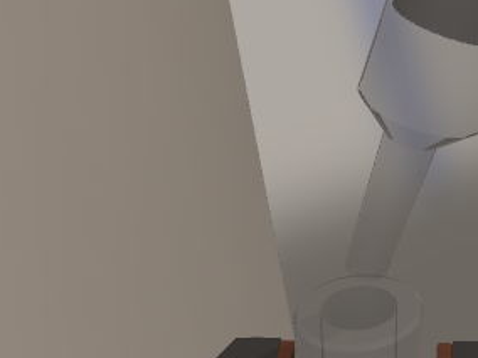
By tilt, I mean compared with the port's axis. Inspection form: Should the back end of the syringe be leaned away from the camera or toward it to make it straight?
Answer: The back end should be leaned 4° away from the camera.
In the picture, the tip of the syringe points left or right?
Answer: left
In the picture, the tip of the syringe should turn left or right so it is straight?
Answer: right
